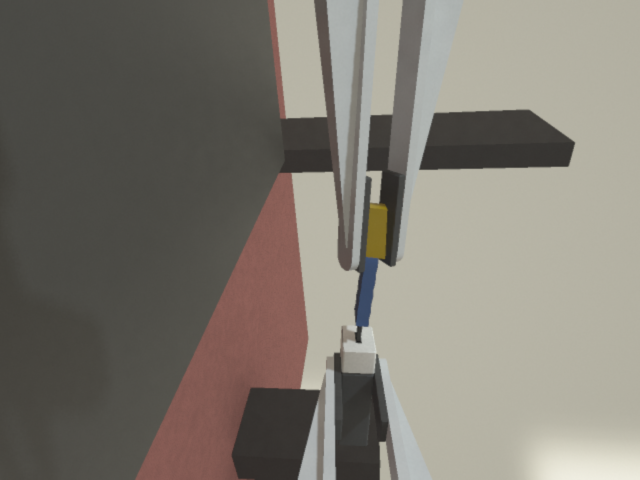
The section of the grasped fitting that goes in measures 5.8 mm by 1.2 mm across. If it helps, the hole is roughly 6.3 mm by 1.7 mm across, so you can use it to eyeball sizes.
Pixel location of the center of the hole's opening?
(358, 337)

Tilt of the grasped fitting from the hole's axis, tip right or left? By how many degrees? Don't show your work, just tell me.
3° left

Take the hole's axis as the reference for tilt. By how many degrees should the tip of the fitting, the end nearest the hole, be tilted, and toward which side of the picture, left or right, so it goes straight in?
3° to the right

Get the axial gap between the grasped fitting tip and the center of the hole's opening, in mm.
0.2

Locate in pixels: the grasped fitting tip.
(358, 336)

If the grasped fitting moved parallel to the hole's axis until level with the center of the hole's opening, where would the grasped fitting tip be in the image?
(358, 337)

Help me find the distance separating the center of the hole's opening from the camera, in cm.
14.8 cm

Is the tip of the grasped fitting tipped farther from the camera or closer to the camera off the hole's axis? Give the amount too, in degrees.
2° closer

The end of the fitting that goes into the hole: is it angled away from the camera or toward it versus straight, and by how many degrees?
Toward the camera, 2°

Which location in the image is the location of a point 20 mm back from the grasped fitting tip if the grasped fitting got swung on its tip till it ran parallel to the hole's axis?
(362, 286)

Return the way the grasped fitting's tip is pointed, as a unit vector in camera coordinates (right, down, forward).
[-0.10, 0.94, 0.33]

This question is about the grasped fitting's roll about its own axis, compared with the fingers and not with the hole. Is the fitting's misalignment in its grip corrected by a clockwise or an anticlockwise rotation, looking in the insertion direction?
Anticlockwise

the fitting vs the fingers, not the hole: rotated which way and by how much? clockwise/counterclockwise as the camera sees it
clockwise, 29°

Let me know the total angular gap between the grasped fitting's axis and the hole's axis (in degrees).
4
